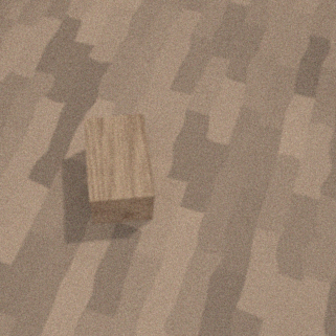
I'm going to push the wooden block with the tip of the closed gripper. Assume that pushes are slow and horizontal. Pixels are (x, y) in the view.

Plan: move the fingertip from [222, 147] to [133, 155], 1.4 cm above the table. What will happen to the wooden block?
It slides, and turns counterclockwise by about 20° (seen from above).
